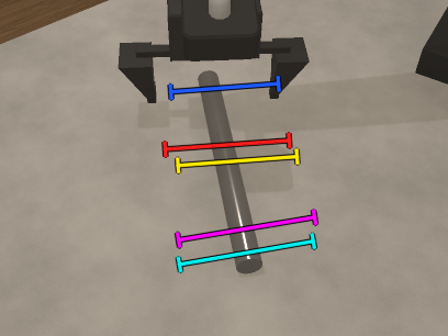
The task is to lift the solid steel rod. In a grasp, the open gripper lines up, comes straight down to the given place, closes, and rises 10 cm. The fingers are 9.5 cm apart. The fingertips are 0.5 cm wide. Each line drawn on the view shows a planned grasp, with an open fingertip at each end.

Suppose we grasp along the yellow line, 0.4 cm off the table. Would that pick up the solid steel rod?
Yes
